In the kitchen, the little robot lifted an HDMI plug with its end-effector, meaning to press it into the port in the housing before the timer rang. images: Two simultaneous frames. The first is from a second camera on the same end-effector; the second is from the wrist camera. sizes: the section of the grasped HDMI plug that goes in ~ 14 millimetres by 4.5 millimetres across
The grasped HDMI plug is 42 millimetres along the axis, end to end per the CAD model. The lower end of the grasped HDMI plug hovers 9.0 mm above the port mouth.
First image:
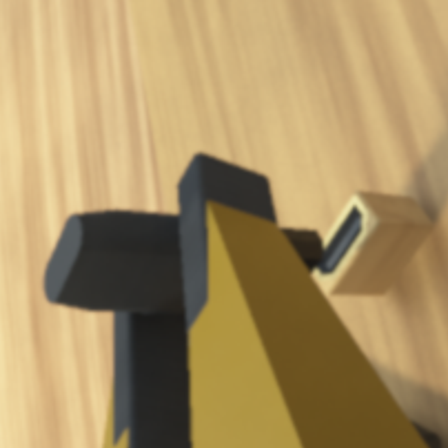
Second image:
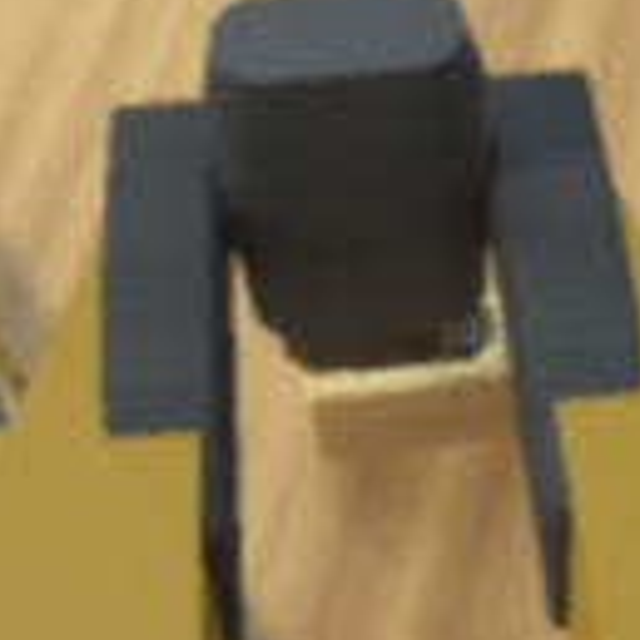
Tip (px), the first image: (303, 270)
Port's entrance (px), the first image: (340, 243)
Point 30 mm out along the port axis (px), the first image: (193, 234)
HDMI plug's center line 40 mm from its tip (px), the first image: (75, 260)
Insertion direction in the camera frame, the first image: [0.77, 0.06, 0.63]
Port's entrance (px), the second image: (409, 341)
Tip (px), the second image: (376, 344)
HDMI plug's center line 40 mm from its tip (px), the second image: (338, 50)
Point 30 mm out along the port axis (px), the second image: (402, 161)
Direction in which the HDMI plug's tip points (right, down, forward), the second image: [-0.02, 0.53, 0.85]
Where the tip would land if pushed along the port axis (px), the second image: (379, 389)
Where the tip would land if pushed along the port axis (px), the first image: (343, 271)

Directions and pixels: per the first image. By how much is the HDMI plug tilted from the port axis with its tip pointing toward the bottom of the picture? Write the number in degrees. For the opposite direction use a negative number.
0

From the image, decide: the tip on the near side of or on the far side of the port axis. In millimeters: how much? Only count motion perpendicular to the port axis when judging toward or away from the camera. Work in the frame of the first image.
Near side, 0.9 mm

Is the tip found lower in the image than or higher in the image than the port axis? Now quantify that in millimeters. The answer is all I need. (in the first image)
Lower, 4.7 mm

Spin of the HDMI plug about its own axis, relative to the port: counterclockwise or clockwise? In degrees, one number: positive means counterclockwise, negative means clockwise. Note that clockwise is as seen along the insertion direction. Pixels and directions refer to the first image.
-2

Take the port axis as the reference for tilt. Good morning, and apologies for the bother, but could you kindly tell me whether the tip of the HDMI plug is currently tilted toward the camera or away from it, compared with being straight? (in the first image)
Toward

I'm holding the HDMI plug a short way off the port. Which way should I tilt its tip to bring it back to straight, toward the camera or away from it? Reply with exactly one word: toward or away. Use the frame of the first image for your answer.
away

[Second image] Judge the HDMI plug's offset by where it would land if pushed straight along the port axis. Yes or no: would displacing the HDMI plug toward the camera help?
No

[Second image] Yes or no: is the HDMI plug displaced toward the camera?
Yes
